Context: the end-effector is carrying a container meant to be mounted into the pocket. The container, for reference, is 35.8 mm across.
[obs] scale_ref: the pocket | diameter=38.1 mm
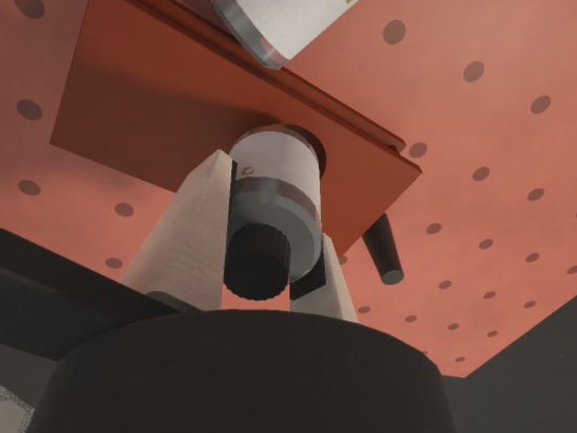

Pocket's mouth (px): [282, 164]
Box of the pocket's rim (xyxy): [237, 124, 326, 199]
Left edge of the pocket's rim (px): [237, 169]
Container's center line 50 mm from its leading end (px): [260, 246]
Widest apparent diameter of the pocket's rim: 90 px
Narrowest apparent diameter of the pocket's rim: 76 px
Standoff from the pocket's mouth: 9.0 mm
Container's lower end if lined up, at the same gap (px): [283, 176]
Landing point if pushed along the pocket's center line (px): [272, 154]
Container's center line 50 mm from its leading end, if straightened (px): [282, 260]
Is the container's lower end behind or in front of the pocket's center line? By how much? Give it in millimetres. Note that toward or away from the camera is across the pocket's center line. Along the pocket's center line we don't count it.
In front, 5.3 mm
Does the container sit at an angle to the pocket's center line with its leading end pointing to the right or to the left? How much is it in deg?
Right, 7°
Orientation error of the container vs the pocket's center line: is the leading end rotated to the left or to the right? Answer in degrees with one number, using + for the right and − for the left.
7
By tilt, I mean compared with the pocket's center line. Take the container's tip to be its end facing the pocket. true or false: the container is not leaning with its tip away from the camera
false
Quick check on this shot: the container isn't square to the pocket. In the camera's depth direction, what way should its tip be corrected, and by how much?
Toward the camera, 7°
